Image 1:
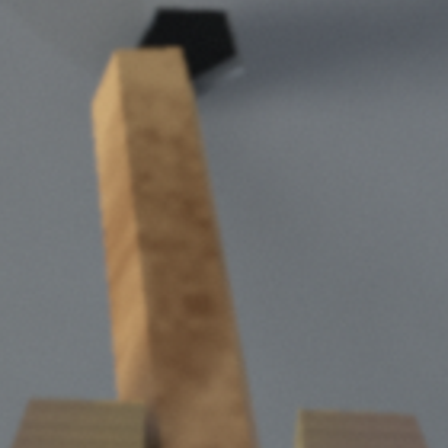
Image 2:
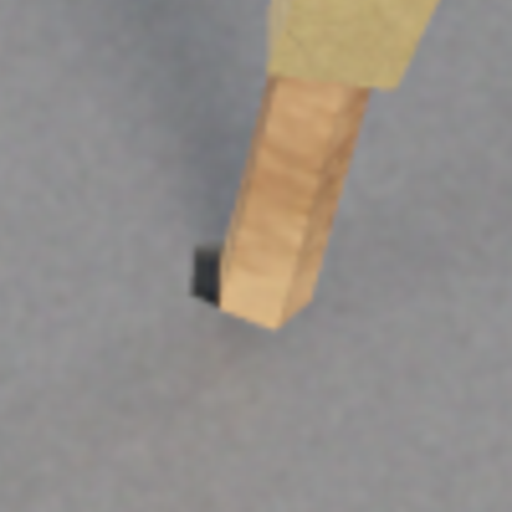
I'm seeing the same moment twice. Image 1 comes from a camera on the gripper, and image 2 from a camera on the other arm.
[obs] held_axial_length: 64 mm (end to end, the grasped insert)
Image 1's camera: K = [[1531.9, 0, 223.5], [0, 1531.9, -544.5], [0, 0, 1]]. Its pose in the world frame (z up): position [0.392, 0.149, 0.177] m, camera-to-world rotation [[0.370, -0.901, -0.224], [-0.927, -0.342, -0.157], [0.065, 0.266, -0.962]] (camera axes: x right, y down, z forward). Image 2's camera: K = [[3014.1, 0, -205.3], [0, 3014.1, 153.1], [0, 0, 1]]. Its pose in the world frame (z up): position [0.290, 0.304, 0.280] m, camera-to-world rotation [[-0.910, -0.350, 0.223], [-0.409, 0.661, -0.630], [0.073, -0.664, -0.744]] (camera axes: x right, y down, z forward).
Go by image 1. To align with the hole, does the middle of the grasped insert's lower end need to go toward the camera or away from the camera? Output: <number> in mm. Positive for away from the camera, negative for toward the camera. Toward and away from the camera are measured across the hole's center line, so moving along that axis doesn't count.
-1.5
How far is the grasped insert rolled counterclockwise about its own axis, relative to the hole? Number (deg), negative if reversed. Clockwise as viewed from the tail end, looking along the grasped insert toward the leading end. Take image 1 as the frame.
1.7
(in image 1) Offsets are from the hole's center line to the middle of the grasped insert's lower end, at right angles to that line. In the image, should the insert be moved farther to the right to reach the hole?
Yes
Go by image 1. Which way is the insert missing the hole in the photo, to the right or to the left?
It's missing it to the left.
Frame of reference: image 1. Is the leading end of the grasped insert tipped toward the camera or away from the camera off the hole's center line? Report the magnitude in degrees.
Toward, 0.3°
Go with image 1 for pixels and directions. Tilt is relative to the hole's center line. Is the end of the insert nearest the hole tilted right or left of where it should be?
left
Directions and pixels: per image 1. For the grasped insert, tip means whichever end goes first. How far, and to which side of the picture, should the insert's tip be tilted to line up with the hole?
4.4° to the right
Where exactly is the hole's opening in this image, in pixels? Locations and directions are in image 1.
(188, 52)
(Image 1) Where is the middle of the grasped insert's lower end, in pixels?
(145, 87)
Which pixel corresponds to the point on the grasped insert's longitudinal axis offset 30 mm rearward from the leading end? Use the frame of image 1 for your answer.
(185, 374)
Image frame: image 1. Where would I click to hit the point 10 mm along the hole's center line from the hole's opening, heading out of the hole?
(194, 129)
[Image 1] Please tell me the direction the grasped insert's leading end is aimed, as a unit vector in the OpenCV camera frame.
[-0.14, -0.27, 0.95]
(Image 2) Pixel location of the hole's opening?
(236, 276)
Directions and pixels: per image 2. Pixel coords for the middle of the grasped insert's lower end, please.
(260, 292)
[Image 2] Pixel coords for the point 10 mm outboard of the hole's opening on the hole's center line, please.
(255, 208)
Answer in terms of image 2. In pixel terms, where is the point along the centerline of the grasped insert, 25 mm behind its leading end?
(312, 100)
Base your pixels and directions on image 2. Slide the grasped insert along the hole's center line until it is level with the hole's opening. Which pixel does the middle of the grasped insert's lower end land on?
(255, 309)
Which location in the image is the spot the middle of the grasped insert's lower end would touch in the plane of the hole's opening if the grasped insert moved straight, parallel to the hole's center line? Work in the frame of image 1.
(144, 69)
